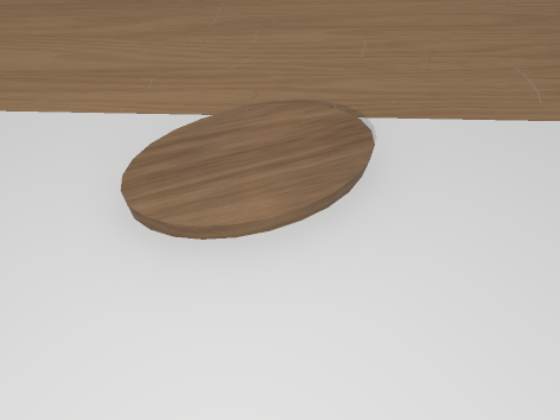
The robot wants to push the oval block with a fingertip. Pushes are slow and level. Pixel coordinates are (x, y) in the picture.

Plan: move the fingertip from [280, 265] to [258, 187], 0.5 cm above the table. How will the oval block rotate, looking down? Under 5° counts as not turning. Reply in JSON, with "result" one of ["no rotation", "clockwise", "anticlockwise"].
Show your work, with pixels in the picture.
In the picture, it goes mostly up.
The center of mass is at [249, 168].
The push's line passes through the center of mass.
Pushing up, through the center of mass, slides it with almost no turn.
Answer: {"result": "no rotation"}
